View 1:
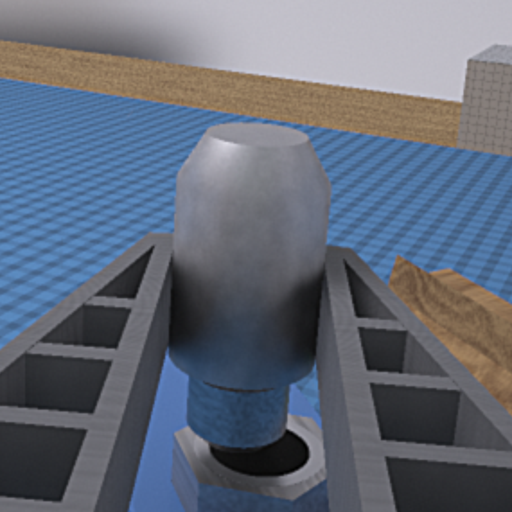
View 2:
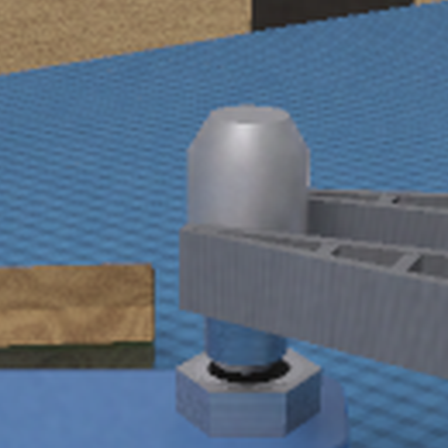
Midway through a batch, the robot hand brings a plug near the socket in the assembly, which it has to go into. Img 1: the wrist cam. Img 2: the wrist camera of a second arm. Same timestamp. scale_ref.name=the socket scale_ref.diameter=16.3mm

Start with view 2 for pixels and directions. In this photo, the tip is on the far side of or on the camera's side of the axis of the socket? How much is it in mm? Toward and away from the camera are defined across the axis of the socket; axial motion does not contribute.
Camera's side, 4.0 mm
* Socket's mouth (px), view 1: [259, 448]
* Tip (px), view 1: [235, 433]
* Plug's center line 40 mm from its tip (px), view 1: [252, 193]
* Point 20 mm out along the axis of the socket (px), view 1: [268, 334]
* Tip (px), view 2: [245, 362]
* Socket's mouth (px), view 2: [249, 368]
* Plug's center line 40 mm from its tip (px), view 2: [248, 161]
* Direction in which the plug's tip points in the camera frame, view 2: [-0.04, 0.98, 0.19]
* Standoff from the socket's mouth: 2.8 mm
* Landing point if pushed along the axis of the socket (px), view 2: [245, 375]
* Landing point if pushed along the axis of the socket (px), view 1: [234, 449]
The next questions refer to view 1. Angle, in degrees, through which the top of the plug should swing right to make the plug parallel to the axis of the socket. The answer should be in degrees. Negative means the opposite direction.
0
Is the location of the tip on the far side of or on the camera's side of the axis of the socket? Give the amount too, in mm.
Camera's side, 1.0 mm
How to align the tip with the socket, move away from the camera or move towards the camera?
Away
